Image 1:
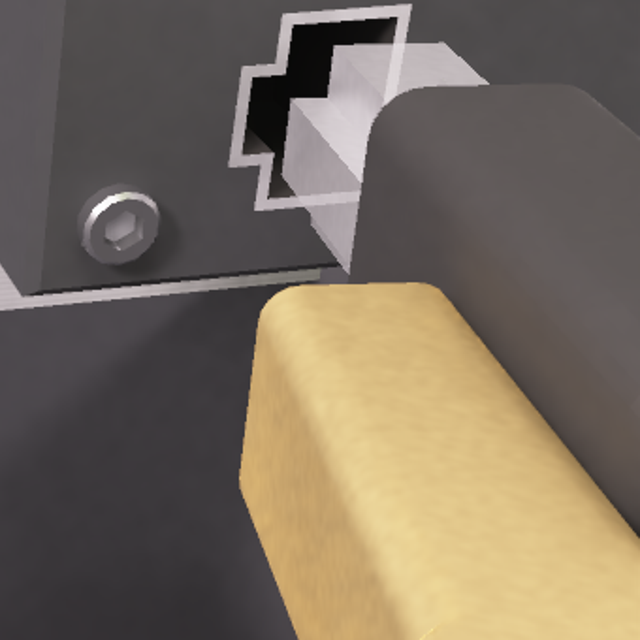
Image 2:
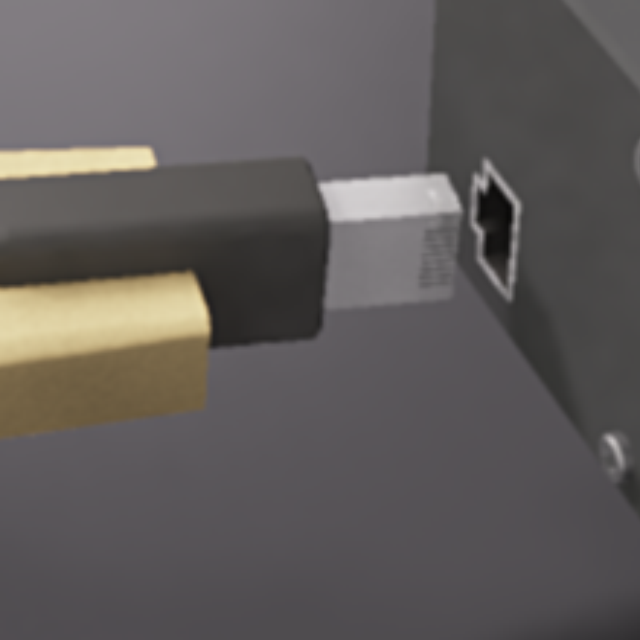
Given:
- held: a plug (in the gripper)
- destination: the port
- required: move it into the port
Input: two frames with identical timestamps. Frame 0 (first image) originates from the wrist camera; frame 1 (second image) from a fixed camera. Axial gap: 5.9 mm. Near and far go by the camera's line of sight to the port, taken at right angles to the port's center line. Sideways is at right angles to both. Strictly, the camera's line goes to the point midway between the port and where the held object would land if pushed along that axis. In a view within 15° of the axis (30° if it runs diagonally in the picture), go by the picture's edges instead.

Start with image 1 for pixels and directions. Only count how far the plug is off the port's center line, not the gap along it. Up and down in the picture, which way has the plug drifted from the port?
Up

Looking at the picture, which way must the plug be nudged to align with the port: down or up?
Down

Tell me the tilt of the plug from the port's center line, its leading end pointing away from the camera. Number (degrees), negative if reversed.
9

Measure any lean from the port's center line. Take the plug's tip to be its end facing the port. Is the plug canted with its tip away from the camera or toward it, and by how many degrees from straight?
Tip away from the camera, 9°

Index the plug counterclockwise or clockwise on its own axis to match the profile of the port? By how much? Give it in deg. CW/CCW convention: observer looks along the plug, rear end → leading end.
0°

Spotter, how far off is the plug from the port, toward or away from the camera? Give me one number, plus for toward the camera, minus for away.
+0.7 mm

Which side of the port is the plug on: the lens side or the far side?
the lens side
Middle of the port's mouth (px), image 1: (331, 109)
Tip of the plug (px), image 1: (374, 133)
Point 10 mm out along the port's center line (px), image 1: (405, 176)
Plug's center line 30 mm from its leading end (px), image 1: (574, 357)
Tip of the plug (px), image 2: (449, 236)
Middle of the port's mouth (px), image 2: (498, 232)
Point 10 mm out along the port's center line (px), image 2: (413, 252)
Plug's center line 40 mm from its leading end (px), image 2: (75, 267)
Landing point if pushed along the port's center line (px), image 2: (498, 225)
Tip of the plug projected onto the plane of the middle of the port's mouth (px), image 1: (332, 95)

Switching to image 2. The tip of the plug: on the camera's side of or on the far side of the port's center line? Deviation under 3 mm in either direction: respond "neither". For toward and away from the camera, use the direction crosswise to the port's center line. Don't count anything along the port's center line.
neither
